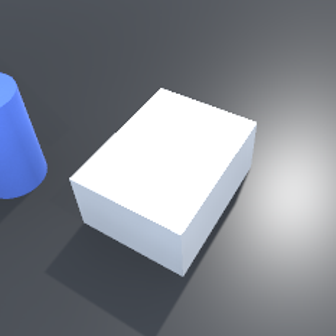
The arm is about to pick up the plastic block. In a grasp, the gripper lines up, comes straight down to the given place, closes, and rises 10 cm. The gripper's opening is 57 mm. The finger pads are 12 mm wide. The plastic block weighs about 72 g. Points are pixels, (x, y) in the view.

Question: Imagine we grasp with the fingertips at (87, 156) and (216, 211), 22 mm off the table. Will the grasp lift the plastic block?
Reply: Yes.
